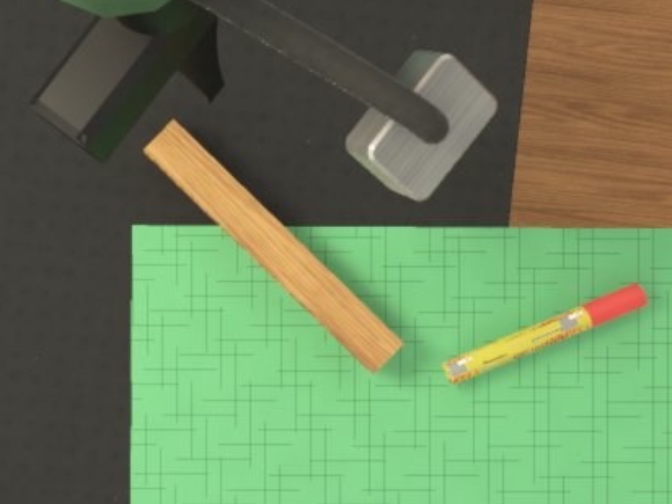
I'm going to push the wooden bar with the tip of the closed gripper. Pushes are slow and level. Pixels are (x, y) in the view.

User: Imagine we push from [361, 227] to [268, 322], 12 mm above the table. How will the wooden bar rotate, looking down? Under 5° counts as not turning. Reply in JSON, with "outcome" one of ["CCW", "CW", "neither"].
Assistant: {"outcome": "CW"}
